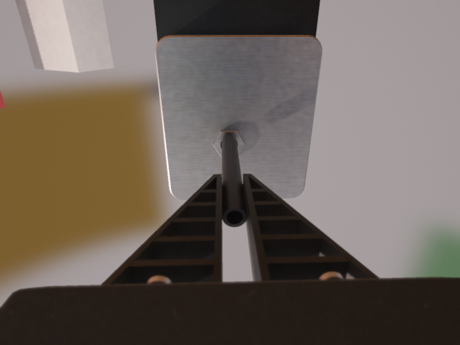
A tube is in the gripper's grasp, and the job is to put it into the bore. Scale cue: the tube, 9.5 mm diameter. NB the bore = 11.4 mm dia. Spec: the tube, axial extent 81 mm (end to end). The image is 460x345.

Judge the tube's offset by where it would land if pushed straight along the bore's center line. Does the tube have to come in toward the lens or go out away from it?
out

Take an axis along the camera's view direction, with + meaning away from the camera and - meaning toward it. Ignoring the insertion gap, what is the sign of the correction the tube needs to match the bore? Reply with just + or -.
+

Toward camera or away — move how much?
2.8 mm away from the camera.
